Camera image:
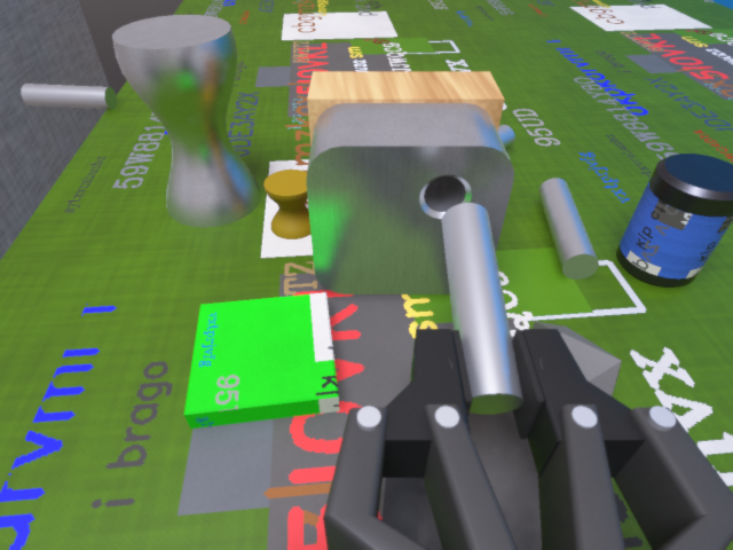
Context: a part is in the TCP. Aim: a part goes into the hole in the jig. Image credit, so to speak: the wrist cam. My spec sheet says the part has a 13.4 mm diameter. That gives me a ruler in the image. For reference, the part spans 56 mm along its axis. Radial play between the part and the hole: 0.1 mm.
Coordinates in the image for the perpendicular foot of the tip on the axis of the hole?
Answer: (452, 229)
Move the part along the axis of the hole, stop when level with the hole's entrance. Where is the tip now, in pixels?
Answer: (456, 187)
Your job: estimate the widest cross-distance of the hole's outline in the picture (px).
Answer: 43 px
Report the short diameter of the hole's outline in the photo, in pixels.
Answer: 35 px
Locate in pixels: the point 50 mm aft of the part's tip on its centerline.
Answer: (488, 380)
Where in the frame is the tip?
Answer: (464, 218)
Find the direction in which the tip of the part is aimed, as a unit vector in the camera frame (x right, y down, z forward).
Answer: [0.01, -0.83, 0.56]
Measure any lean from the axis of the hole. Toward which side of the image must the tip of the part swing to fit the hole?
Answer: Left
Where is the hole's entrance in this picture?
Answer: (445, 197)
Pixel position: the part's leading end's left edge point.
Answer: (442, 223)
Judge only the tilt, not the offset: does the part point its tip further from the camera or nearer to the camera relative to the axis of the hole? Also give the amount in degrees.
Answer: nearer, 11°
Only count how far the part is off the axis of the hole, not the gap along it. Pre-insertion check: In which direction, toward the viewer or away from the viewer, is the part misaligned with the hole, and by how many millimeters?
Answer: Toward the viewer, 2.7 mm
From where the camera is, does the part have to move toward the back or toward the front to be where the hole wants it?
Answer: back
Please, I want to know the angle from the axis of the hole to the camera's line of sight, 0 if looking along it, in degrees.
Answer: 34°
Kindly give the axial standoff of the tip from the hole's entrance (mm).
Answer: 17.1 mm
